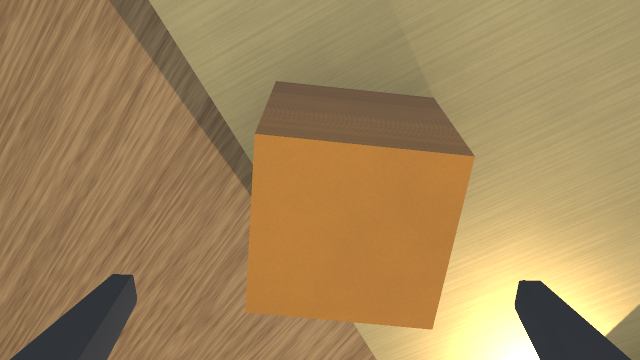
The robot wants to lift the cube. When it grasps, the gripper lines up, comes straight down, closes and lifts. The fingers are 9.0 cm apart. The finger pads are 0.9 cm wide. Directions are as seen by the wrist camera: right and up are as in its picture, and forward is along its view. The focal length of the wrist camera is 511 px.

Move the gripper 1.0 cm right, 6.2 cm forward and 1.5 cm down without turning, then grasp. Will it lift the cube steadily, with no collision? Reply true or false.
false

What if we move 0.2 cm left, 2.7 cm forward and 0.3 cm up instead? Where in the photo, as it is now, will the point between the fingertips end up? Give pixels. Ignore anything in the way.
(318, 261)

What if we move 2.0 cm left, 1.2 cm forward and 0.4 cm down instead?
(247, 293)

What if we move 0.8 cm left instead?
(290, 290)

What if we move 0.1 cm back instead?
(325, 291)

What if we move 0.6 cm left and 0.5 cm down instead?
(299, 311)

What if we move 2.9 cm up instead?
(325, 165)
